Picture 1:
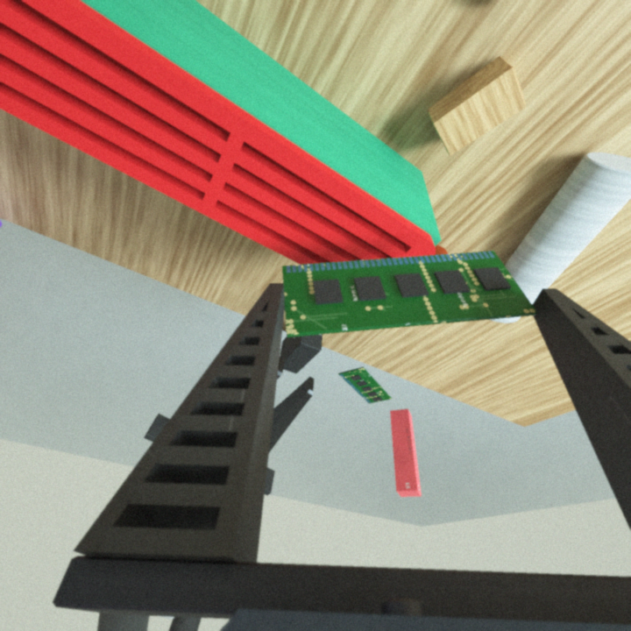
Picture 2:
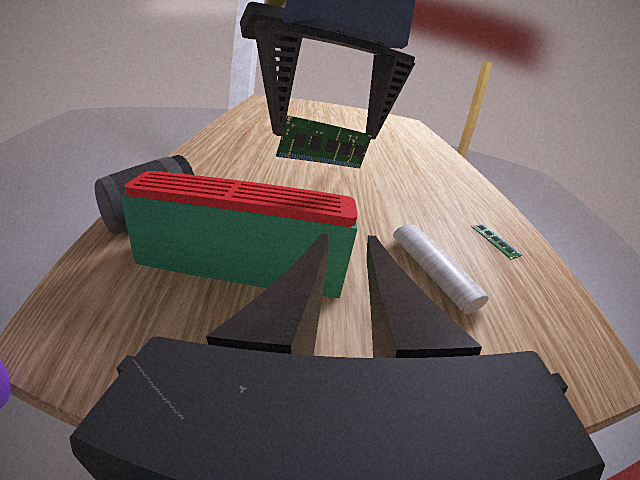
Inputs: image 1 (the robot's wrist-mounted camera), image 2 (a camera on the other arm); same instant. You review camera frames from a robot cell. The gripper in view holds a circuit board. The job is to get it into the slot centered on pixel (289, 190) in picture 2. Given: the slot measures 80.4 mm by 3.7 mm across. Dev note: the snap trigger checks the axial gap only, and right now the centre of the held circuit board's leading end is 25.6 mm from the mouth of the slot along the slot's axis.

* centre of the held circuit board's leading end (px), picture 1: (389, 259)
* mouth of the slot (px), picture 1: (334, 203)
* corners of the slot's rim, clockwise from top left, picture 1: (244, 141), (411, 247), (405, 253), (239, 150)
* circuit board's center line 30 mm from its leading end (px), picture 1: (414, 323)
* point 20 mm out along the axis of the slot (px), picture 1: (335, 230)
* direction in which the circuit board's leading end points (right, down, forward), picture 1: [-0.11, -0.76, 0.64]
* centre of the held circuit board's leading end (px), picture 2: (321, 162)
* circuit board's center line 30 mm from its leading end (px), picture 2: (333, 126)
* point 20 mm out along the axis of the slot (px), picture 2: (292, 166)
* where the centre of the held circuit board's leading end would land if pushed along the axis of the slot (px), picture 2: (316, 193)
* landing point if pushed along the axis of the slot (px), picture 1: (381, 222)
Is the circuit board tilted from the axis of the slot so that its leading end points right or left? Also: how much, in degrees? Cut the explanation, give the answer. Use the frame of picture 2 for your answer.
left, 9°
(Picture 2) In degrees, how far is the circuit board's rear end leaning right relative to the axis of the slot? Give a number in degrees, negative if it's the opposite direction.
9
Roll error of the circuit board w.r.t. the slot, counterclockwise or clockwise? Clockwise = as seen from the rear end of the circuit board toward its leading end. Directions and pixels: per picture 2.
counterclockwise
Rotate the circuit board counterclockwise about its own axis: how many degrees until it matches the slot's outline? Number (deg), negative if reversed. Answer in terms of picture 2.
-32
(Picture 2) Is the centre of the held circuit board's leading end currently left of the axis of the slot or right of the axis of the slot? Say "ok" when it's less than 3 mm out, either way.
right
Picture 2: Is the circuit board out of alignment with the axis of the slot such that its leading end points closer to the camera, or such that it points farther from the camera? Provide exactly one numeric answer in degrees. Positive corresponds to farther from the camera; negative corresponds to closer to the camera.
0
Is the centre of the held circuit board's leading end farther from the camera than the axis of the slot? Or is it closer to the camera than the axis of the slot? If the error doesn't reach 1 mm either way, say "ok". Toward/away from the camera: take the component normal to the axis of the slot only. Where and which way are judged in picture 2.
farther
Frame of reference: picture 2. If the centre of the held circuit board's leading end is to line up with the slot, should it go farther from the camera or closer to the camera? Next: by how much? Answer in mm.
closer, 3.2 mm
